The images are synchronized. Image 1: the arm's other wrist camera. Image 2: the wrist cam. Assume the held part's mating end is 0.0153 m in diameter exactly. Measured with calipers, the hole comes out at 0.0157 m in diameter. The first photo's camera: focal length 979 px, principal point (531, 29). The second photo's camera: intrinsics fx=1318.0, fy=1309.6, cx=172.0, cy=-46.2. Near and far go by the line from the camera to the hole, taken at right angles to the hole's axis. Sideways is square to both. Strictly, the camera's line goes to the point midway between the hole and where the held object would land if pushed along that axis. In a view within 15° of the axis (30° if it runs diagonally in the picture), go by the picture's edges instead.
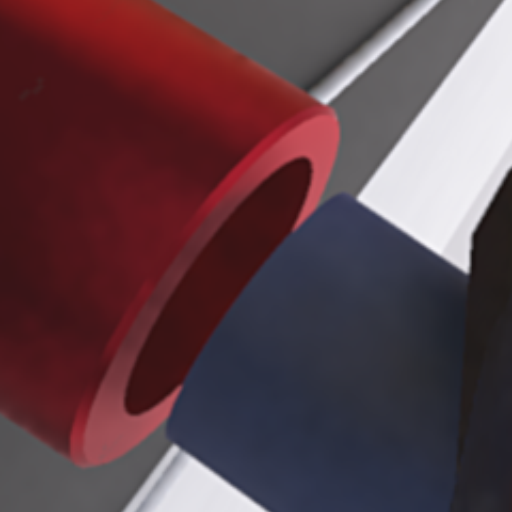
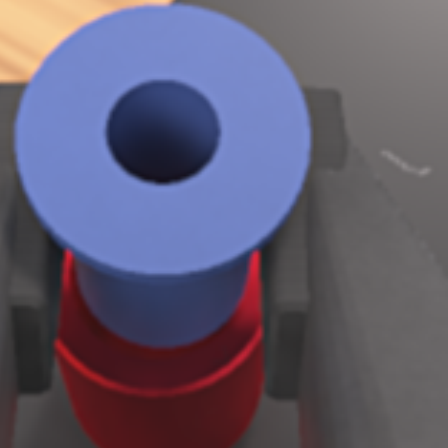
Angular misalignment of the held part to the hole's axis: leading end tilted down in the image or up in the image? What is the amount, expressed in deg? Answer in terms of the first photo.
2.1° up
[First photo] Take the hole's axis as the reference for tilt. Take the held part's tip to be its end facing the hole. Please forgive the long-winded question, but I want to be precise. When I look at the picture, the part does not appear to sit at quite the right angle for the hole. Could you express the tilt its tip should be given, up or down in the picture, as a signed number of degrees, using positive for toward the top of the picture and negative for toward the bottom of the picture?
-2.1°
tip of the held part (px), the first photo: (265, 312)
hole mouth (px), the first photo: (227, 281)
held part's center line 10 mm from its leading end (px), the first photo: (417, 418)
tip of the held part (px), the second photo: (163, 260)
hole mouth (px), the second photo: (156, 272)
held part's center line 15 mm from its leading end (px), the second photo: (163, 198)
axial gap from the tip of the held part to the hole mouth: 3 mm
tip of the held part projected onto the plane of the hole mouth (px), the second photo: (163, 269)
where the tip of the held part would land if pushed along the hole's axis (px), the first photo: (226, 287)
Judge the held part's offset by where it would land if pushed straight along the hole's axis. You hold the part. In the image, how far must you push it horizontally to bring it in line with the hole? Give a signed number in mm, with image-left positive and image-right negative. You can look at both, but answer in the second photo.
+1 mm
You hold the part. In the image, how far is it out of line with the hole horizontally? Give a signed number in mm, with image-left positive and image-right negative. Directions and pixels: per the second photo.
-1 mm
